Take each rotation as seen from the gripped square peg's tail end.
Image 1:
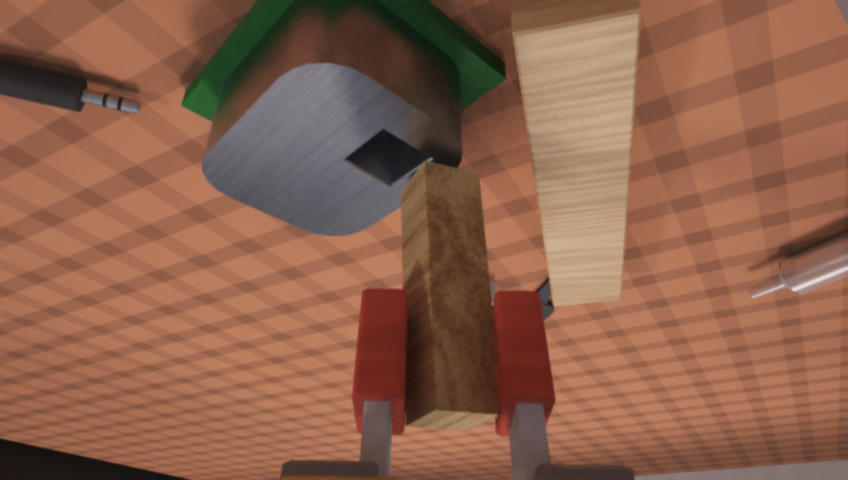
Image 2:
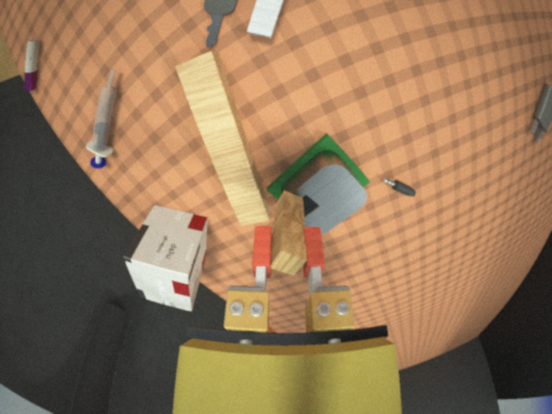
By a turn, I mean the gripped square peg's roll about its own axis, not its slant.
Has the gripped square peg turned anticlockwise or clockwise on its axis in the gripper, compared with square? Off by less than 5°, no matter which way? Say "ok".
Clockwise

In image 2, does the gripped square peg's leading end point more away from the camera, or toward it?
Away

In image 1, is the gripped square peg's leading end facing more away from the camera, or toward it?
Away
